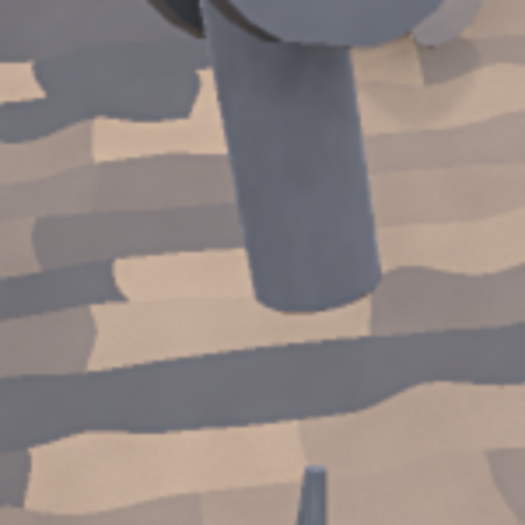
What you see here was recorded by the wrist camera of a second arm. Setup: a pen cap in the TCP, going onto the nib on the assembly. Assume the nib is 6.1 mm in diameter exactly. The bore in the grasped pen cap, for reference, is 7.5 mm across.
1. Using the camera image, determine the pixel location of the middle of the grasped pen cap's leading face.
[318, 286]
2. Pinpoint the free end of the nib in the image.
[315, 468]
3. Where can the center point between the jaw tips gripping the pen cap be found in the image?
[277, 42]
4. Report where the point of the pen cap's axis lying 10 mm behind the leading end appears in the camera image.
[299, 169]
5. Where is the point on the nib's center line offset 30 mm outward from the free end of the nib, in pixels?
[341, 94]
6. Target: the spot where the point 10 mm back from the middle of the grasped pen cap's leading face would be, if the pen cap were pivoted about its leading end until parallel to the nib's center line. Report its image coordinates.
[326, 161]
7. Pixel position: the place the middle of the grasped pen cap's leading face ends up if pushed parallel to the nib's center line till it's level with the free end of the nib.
[306, 462]
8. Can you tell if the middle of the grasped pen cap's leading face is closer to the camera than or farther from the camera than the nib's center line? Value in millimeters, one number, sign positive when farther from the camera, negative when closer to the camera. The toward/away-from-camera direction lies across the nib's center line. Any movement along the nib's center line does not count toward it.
+1.5
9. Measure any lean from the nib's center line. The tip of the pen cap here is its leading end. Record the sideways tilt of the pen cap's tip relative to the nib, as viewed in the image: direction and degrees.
Right, 12°
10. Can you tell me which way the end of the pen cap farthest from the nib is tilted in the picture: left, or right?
Left
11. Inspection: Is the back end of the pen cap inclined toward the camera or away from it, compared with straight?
The back end is inclined 14° toward the camera.
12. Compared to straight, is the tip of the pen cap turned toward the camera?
No
